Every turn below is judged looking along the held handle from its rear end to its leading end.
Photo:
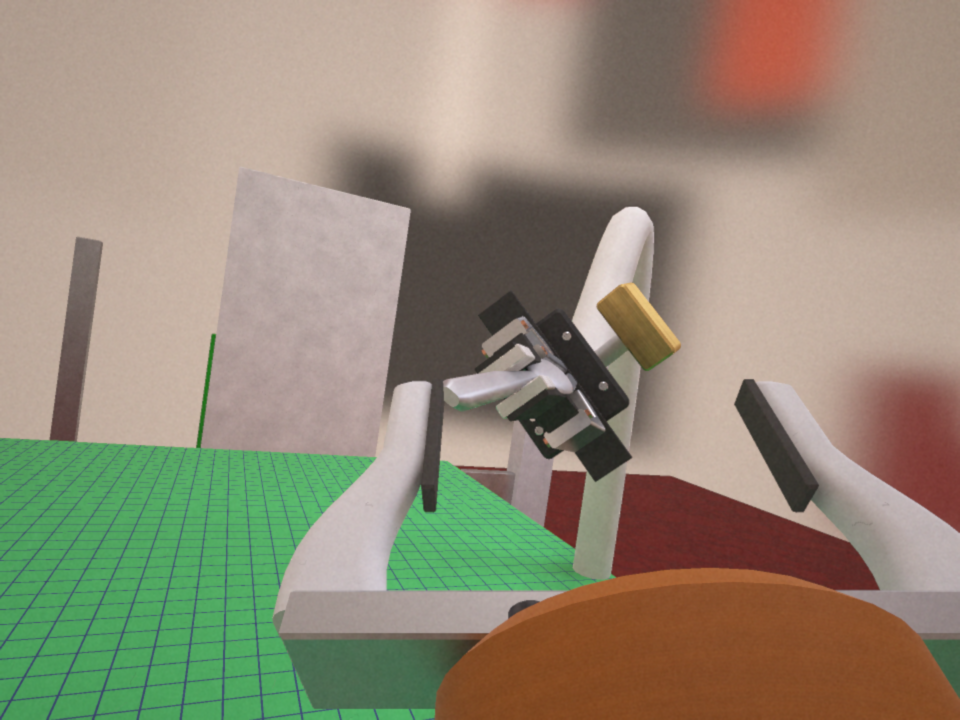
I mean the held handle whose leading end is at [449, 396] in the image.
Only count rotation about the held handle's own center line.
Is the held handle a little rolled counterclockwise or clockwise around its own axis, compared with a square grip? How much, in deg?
clockwise, 16°
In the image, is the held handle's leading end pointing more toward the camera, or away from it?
toward
